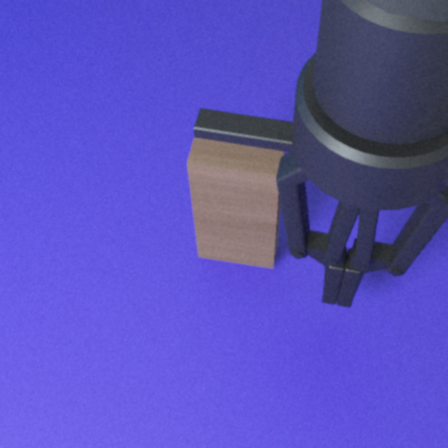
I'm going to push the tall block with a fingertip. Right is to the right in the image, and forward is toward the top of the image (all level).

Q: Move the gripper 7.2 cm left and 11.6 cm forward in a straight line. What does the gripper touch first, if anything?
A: The tall block
